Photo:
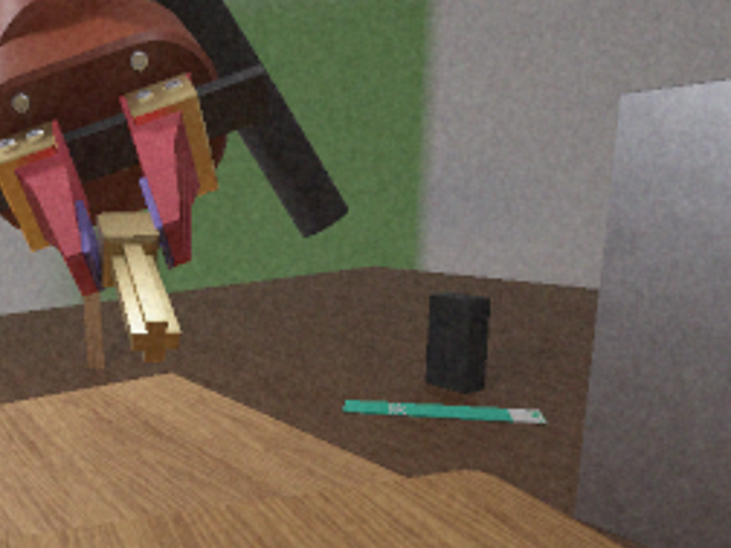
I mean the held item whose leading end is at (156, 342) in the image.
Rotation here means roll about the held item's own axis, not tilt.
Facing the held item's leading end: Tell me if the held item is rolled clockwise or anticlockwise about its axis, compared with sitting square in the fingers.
Clockwise

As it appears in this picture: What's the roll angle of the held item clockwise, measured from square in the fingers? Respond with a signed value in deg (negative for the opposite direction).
19

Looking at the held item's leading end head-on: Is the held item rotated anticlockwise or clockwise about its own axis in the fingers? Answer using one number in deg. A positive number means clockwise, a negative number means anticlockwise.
19
